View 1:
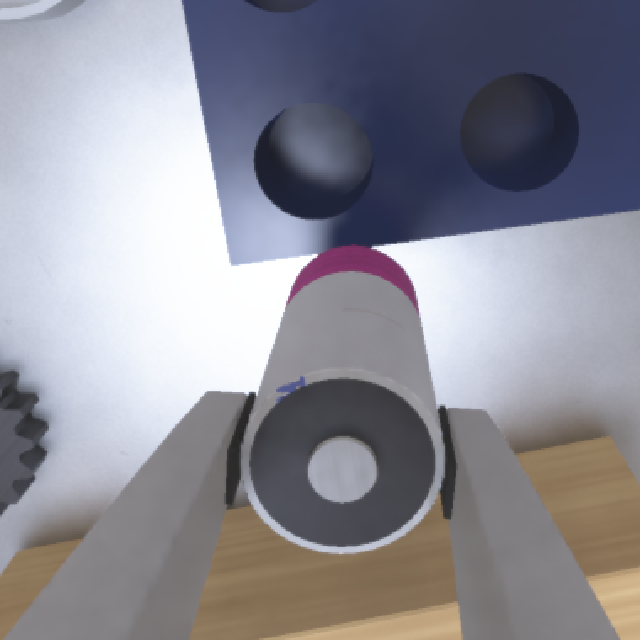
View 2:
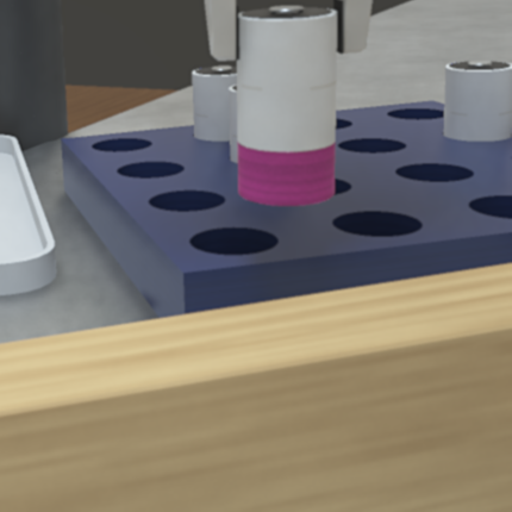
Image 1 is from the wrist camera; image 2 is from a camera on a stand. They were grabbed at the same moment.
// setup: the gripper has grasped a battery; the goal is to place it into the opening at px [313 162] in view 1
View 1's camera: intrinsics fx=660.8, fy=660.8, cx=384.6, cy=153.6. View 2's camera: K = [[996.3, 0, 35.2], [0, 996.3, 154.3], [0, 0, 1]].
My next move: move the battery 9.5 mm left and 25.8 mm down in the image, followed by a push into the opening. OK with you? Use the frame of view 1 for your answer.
No. That move goes the wrong way. Shift the battery 9.5 mm left and 25.8 mm up in the image. Then guide it straight in.

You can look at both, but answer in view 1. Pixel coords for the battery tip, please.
[352, 307]

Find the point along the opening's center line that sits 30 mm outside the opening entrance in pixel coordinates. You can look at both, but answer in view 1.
[298, 189]

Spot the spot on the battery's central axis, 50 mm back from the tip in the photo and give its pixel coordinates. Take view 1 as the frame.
[342, 465]

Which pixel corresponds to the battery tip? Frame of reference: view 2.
[285, 192]

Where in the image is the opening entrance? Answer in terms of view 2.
[233, 240]

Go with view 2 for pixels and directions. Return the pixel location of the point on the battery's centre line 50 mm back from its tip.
[286, 12]

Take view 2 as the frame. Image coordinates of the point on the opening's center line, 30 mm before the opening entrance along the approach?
[231, 146]

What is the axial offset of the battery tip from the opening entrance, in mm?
21.8 mm

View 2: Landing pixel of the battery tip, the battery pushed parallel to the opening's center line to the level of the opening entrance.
[286, 266]

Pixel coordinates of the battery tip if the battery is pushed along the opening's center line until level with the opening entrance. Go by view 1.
[356, 271]
